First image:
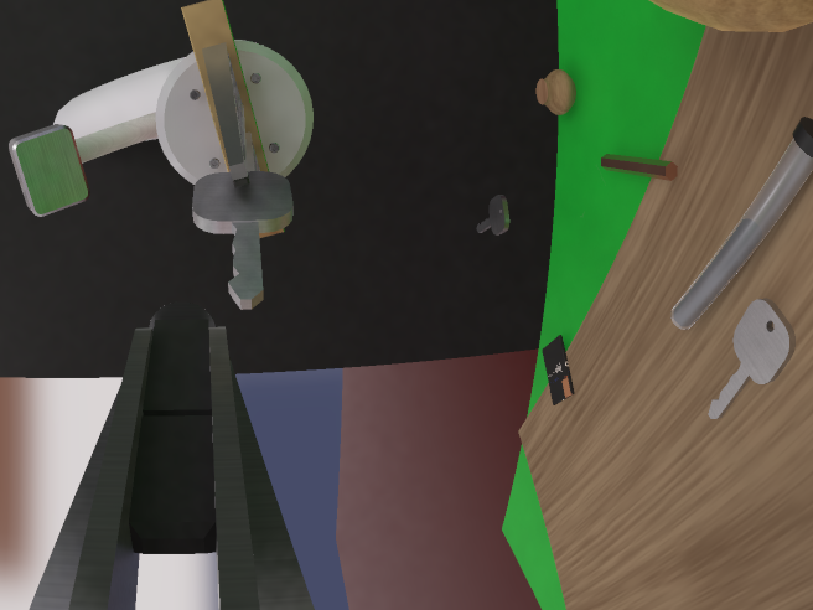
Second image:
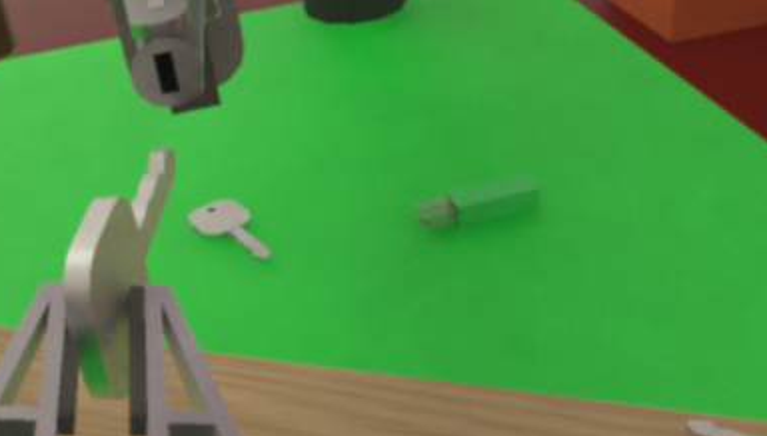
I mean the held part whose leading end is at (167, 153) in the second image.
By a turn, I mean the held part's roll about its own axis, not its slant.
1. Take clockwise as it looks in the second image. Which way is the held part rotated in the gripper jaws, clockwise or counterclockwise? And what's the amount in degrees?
Counterclockwise, 14°
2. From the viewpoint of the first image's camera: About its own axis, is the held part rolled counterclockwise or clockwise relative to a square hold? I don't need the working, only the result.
Clockwise
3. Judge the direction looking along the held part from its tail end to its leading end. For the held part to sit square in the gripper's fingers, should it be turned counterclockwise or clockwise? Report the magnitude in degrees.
Clockwise, 14°
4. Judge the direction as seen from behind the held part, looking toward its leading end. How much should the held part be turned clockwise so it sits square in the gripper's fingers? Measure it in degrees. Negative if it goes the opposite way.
+14
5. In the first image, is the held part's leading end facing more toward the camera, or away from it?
Toward
